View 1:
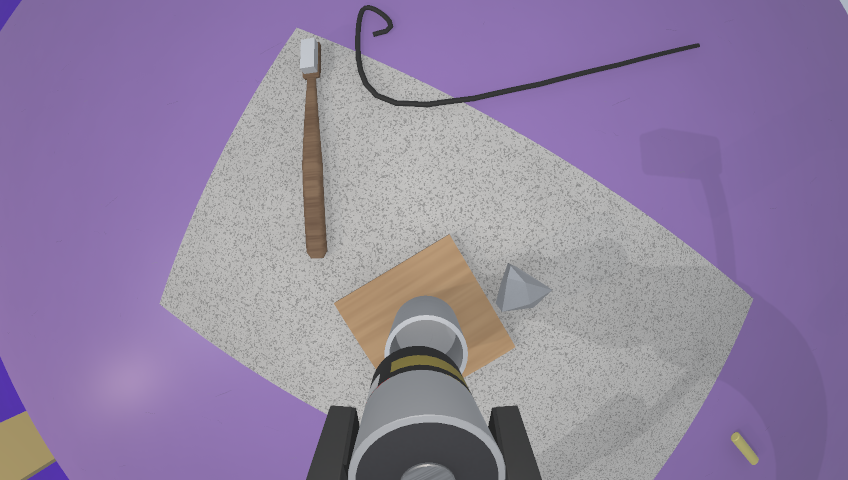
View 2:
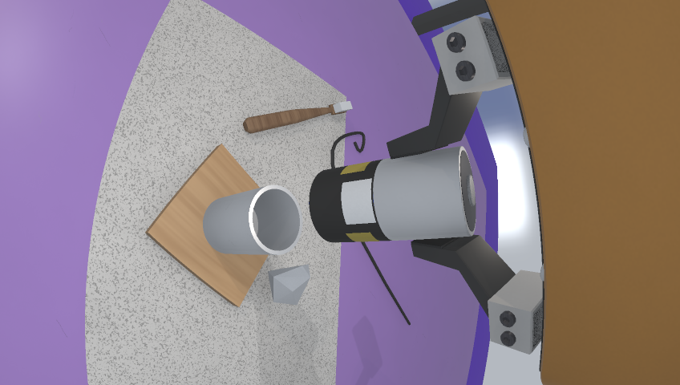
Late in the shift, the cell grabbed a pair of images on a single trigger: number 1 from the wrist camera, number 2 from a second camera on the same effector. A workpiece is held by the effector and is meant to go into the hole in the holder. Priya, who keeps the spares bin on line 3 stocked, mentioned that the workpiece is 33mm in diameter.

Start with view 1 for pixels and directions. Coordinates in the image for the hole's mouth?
(426, 355)
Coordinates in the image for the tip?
(417, 389)
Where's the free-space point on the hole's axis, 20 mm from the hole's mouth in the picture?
(426, 370)
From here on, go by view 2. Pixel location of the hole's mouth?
(277, 219)
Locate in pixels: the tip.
(331, 205)
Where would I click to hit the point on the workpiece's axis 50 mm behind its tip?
(440, 193)
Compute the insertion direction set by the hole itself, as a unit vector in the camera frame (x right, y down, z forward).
[-0.78, 0.14, 0.61]
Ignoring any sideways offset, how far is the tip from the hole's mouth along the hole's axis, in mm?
39.1 mm
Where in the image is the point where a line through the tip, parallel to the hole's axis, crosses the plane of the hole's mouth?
(275, 213)
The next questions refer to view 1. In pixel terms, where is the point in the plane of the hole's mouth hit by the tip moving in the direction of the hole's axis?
(419, 355)
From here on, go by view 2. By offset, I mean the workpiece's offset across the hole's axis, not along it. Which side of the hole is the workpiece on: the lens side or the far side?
the lens side
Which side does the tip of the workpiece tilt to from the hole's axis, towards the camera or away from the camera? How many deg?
Towards, 4°
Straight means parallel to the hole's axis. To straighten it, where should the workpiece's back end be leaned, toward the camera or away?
It should be leaned toward the camera.
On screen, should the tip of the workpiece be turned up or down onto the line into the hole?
down
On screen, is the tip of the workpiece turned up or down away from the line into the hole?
up
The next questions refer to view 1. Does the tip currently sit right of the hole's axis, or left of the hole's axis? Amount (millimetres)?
Left, 3.3 mm
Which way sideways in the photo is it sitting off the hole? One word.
left
